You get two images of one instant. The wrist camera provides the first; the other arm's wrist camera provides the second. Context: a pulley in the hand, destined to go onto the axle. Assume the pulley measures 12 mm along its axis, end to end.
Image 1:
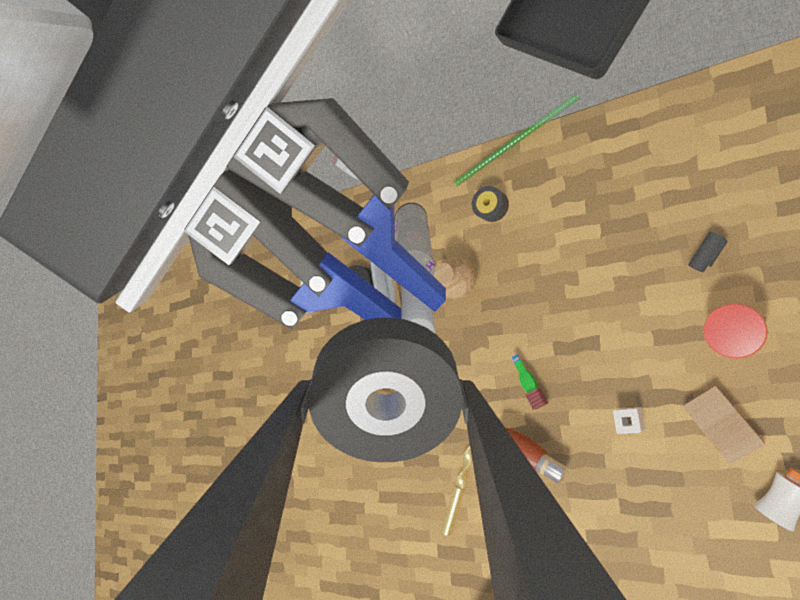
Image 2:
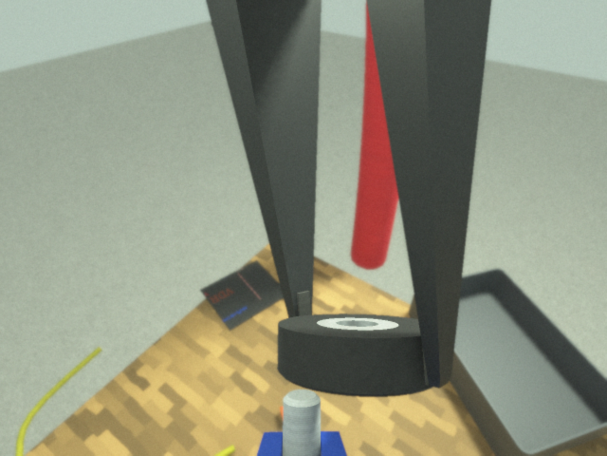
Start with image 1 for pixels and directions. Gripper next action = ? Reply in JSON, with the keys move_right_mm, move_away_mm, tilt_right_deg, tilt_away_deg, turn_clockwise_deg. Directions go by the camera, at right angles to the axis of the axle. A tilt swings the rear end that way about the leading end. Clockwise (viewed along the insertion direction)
{"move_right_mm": 9.7, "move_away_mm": -10.9, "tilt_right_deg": -1, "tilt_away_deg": -2, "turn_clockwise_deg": 0}
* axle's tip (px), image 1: x=418, y=335
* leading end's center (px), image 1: x=385, y=378
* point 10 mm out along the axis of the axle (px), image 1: x=419, y=352
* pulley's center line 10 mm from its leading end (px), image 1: x=385, y=400
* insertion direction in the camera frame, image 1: [0.00, -0.43, 0.90]
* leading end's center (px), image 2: x=357, y=370
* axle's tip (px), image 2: x=301, y=394
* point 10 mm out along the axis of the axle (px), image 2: x=301, y=355
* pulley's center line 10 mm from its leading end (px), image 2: x=357, y=331
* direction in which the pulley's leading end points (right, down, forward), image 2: [-0.01, 0.99, -0.11]
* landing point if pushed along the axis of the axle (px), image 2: x=357, y=395
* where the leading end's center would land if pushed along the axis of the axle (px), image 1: x=386, y=367
